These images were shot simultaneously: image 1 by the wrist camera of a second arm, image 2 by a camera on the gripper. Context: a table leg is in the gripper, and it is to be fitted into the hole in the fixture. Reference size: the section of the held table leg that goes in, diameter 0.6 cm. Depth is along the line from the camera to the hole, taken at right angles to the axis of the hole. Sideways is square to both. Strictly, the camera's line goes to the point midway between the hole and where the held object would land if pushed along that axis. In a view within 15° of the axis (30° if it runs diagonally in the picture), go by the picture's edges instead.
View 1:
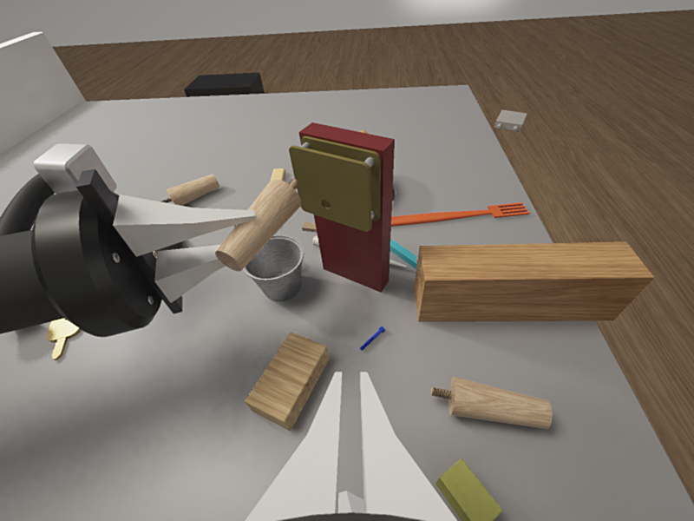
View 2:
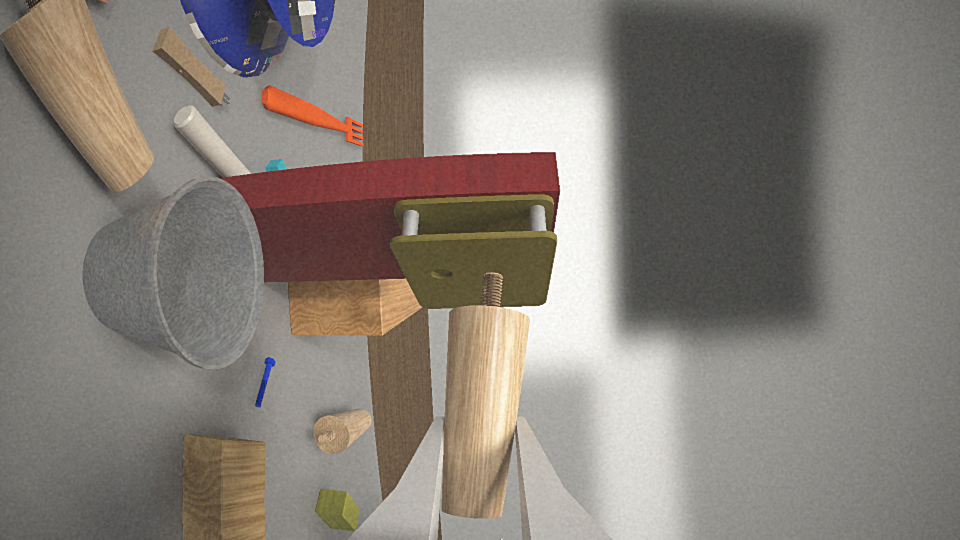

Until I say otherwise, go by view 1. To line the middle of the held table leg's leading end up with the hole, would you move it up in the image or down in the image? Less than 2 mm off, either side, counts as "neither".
Down
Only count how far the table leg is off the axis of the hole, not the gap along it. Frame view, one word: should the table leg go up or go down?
down
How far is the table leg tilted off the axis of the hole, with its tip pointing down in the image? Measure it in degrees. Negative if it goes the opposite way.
-6.8
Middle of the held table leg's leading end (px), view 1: (295, 182)
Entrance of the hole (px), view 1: (325, 204)
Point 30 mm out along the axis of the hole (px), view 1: (300, 230)
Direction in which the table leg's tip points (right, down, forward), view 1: [0.43, -0.74, 0.52]
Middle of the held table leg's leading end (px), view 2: (493, 275)
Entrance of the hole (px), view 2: (441, 274)
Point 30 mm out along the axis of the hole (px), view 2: (438, 359)
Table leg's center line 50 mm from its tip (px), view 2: (477, 446)
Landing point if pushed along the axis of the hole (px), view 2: (492, 250)
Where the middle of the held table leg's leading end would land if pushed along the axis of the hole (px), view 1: (302, 175)
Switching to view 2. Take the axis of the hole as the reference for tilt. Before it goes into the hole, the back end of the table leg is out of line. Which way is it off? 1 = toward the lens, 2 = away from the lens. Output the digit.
2
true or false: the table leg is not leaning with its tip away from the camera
true
